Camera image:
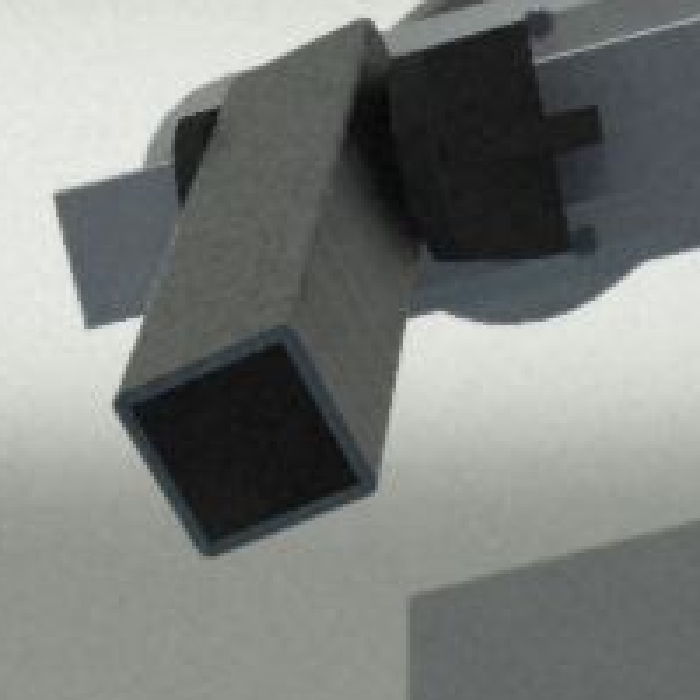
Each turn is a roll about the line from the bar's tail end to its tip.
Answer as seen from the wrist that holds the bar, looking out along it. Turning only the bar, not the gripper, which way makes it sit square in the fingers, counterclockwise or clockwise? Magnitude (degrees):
Counterclockwise, 10 degrees
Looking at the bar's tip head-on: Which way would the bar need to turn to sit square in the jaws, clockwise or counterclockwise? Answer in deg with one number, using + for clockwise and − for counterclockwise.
10
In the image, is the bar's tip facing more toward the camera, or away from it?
Toward
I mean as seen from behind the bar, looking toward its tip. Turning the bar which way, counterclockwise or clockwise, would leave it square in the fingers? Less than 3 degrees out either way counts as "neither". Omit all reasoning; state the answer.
Counterclockwise
